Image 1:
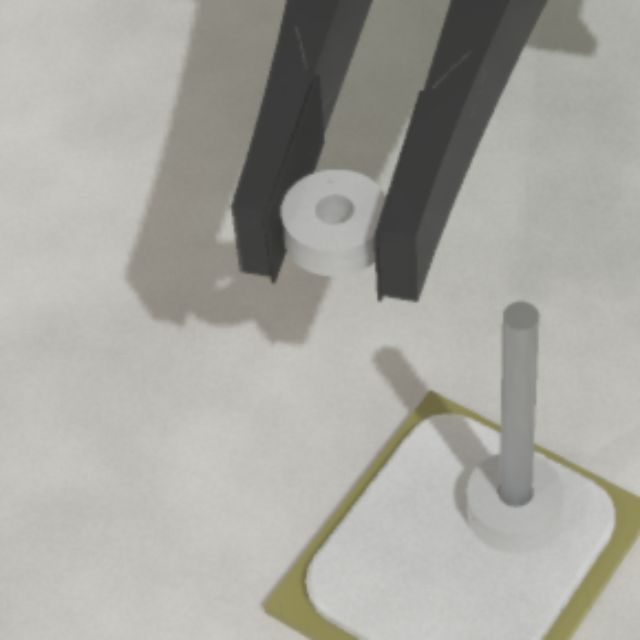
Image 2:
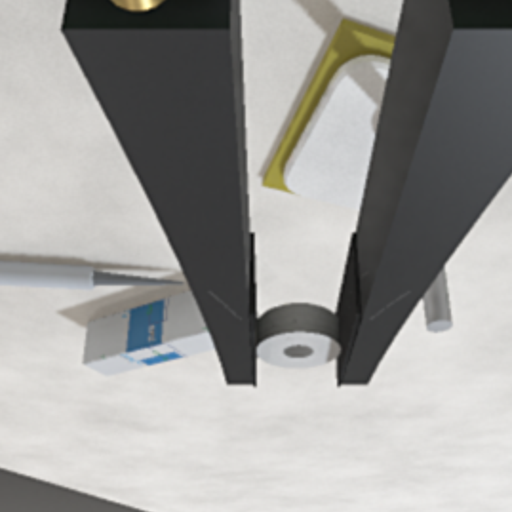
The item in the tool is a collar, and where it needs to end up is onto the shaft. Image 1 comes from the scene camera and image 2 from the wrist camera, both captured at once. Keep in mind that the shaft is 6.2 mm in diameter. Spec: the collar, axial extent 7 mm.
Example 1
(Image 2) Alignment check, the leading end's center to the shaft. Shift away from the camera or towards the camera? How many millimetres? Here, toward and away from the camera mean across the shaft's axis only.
14.1 mm away
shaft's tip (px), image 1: (521, 315)
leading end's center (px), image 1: (336, 236)
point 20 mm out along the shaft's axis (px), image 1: (523, 240)
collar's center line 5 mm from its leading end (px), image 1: (335, 217)
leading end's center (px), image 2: (297, 322)
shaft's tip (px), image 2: (439, 326)
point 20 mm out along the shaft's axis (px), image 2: (449, 405)
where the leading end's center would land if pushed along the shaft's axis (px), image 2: (297, 310)
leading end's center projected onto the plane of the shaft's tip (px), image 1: (337, 247)
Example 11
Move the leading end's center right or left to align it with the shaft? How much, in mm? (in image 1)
31.2 mm right
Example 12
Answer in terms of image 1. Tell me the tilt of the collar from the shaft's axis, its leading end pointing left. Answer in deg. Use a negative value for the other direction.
0.0
